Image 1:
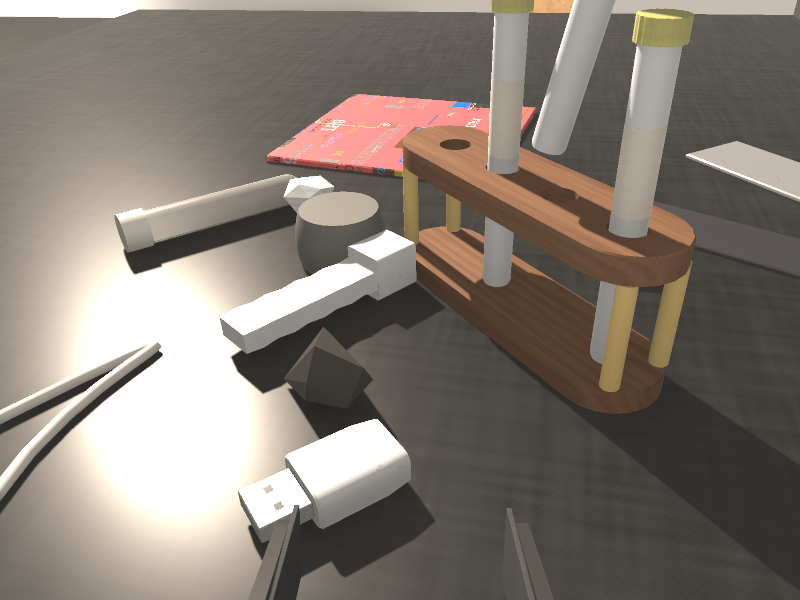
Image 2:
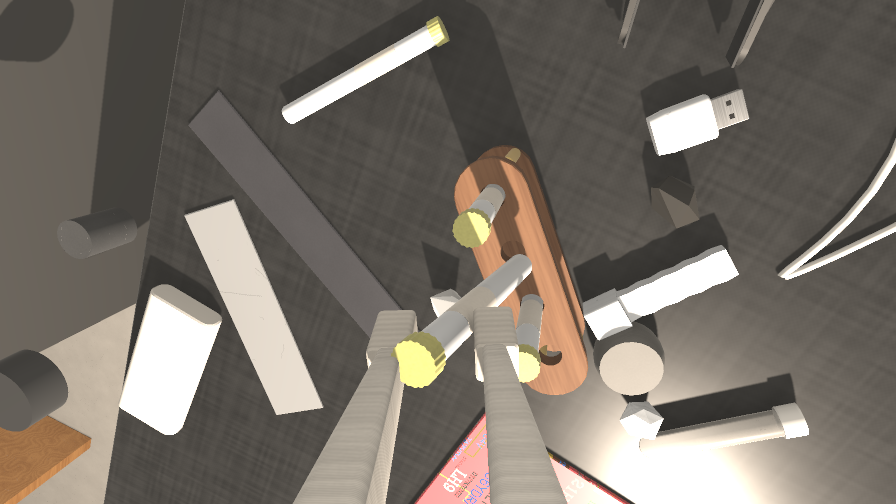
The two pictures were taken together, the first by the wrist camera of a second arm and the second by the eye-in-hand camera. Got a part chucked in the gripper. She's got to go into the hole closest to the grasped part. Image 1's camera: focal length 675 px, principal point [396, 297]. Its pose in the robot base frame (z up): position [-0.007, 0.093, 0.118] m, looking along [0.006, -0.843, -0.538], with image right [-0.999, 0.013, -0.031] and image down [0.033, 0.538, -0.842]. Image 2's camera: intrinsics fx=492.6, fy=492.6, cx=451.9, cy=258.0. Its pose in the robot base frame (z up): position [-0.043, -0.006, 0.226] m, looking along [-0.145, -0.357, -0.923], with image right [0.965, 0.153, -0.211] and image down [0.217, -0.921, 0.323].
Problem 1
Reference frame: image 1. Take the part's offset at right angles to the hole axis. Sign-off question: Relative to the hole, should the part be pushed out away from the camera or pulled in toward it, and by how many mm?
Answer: Out away from the camera, 1.4 mm
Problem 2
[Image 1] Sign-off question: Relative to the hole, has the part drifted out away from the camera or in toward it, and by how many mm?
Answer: In toward the camera, 1.4 mm
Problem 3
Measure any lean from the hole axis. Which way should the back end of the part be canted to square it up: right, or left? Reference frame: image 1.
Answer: It should be canted left.
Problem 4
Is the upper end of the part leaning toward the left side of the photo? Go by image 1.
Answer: No
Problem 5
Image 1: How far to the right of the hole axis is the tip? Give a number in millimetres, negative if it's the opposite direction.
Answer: -4.0
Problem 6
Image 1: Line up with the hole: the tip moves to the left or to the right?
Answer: Right
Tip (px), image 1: [547, 148]
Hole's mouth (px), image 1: [559, 194]
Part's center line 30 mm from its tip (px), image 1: [587, 22]
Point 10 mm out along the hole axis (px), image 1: [563, 157]
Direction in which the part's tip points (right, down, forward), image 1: [-0.17, 0.81, 0.56]
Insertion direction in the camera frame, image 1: [0.03, 0.84, 0.54]
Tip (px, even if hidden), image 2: [521, 265]
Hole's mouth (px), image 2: [512, 252]
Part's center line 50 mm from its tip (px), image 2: [471, 310]
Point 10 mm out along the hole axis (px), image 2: [510, 260]
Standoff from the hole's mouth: 12.8 mm
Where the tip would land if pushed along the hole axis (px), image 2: [523, 254]
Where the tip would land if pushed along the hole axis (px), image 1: [543, 196]
